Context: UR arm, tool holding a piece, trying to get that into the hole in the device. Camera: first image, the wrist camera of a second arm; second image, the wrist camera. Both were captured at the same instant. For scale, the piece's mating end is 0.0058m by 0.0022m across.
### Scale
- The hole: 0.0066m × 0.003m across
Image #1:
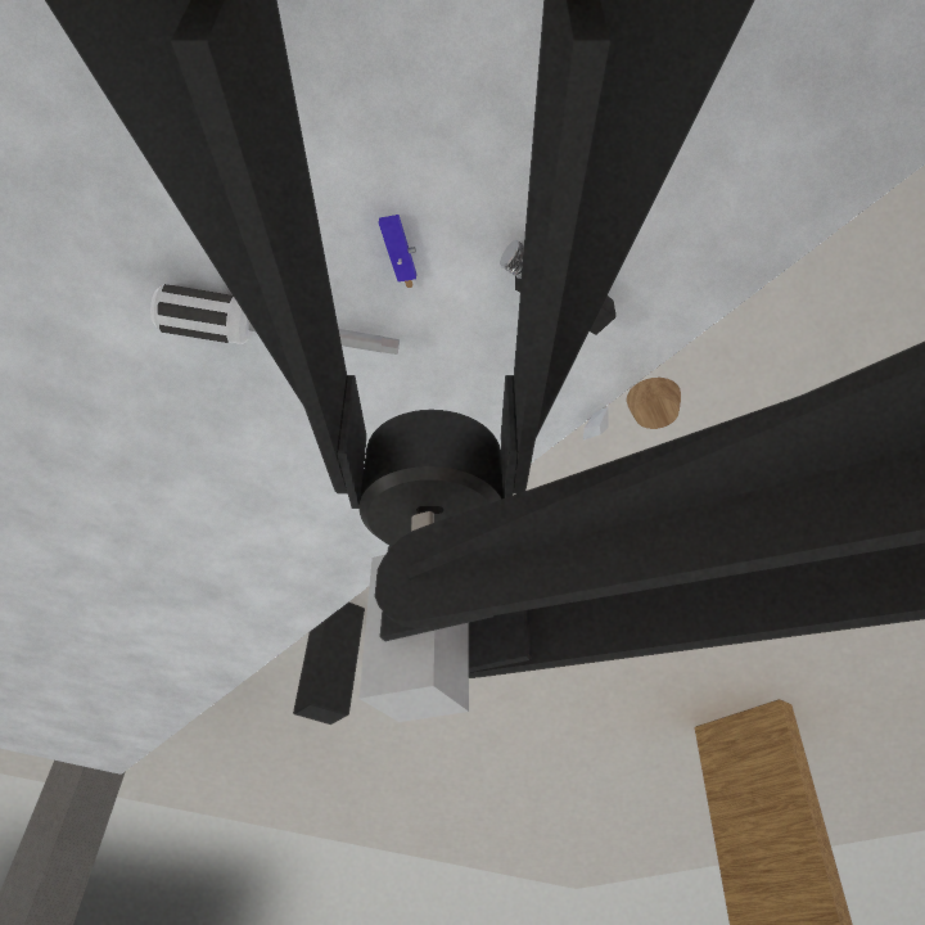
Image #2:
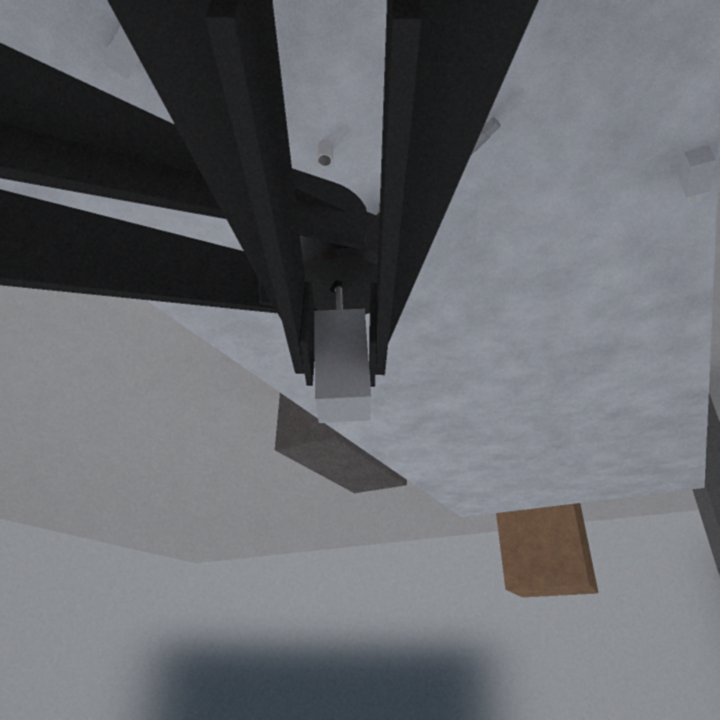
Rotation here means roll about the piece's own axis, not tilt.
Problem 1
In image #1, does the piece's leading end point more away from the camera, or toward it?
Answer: Away
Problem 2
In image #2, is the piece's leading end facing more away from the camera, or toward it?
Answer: Away
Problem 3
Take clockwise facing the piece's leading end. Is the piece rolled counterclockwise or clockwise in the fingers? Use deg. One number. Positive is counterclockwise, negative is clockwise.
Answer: 0
